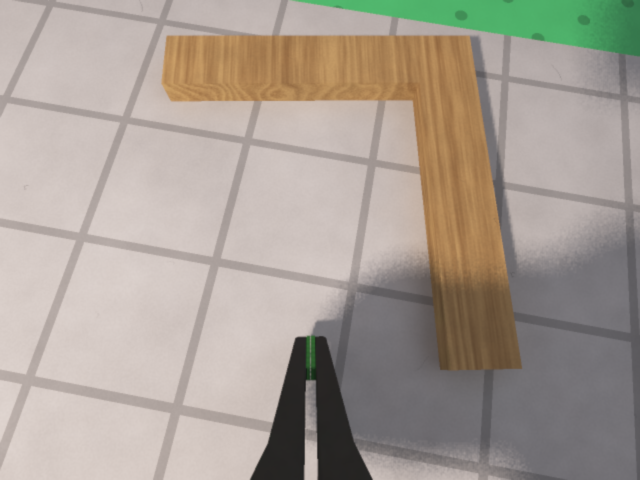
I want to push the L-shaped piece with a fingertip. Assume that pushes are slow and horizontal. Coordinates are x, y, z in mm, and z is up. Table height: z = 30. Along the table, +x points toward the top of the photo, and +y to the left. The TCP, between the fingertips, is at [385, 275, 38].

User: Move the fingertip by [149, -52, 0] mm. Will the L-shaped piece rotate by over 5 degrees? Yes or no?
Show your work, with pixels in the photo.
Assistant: The push goes from [310, 341] to [418, 27].
In the photo, it goes mostly up.
The center of mass is at [381, 133].
The push's line passes through the center of mass.
Pushing up, through the center of mass, slides it with almost no turn.
Answer: No

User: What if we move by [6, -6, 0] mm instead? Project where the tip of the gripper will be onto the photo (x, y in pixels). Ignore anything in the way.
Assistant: [327, 325]

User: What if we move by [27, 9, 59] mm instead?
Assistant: [277, 220]

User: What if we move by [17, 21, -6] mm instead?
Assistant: [258, 299]

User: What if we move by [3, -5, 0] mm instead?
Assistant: [323, 332]

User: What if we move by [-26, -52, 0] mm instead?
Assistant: [453, 414]
